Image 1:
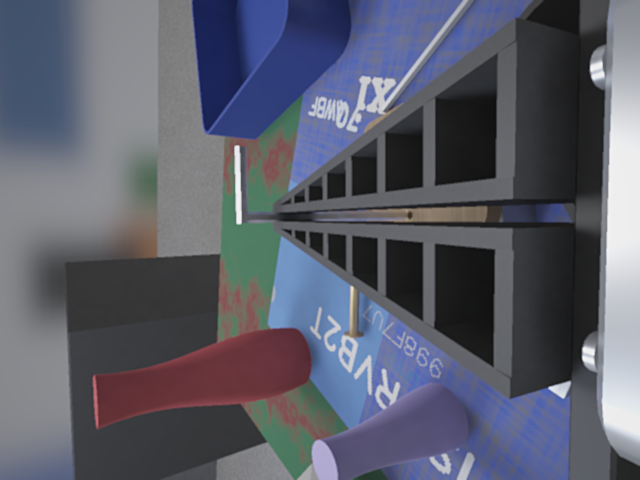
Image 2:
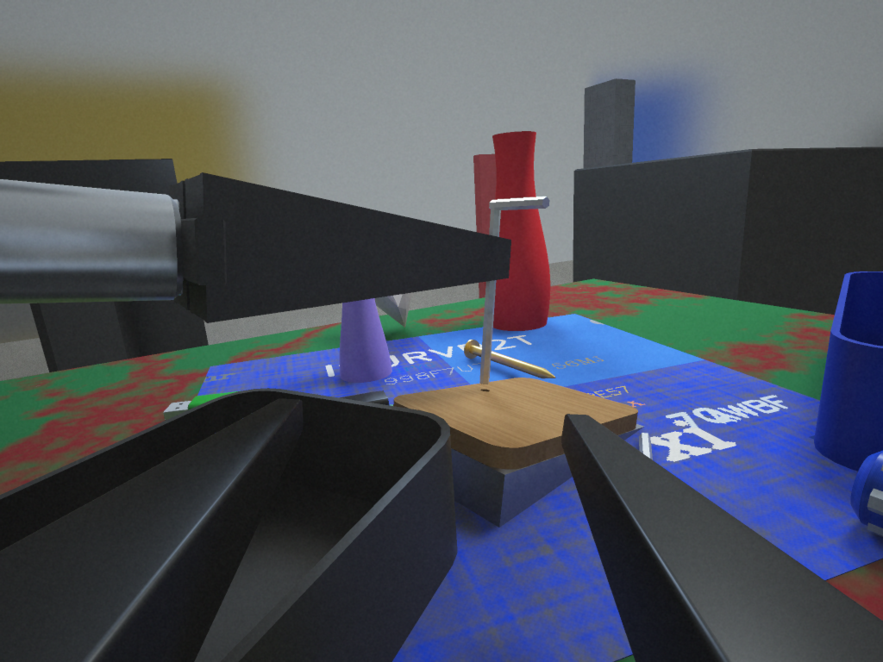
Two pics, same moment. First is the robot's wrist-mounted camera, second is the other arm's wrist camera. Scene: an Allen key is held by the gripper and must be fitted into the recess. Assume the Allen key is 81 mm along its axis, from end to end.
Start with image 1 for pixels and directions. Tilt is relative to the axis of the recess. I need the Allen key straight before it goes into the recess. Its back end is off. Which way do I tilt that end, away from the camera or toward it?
Away from the camera.

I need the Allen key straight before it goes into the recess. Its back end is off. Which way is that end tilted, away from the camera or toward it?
Toward the camera.
